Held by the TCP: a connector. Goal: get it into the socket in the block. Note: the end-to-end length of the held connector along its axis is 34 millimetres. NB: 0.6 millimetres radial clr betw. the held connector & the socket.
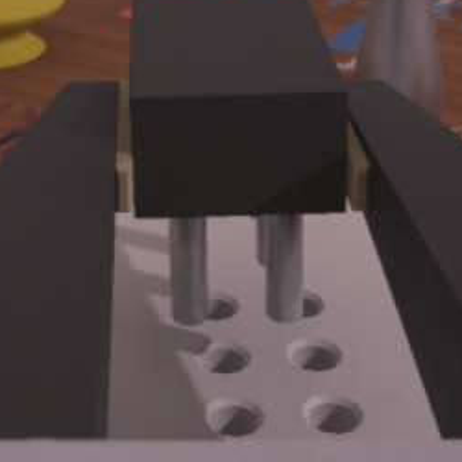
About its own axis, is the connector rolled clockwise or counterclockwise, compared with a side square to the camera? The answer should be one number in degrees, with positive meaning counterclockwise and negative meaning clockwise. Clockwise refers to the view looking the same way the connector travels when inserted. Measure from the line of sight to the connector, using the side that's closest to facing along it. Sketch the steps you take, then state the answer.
Across its leading end, its midline runs from (174, 261) to (285, 258)
Square to the camera, that would run from (174, 259) to (285, 260)
So it's rolled about 4° counterclockwise
Final answer: 4

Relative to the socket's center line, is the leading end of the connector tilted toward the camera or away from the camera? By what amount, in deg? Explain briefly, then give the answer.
If it were straight, the connector would be seen about 60° from end-on
It's seen about 57° from end-on
Its back end leans 60 - 57 = 3° toward the camera, so its leading end points away from the camera
Final answer: Away, 3°

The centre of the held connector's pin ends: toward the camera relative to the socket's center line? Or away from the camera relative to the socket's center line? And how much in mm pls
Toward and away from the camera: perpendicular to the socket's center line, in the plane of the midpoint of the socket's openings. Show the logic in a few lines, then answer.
Leading end at (229, 260), socket at (268, 355)
Gap along the axis ≈ 8.5 mm
Pushed straight in, it lands at (229, 315)
Its miss has a component of 37.1 px away from the camera
Scale that way ≈ 4.29 px/mm
Offset = 37.1 / 4.29 = 8.6 mm
Final answer: Away, 8.6 mm

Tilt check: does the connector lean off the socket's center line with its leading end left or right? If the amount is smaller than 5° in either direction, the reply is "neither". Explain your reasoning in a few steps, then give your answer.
Leading end at (229, 260)
30 mm back along its center line: (226, 57)
If it were straight, that would be at (231, 53)
The difference has a component of 4.7 px left
At about 7.64 px/mm, that's 4.7 / 7.64 = 0.6 mm
Its back end leans asin(0.6 / 30) = 1° that way, so its leading end points right
Final answer: neither
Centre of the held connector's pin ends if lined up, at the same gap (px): (269, 296)
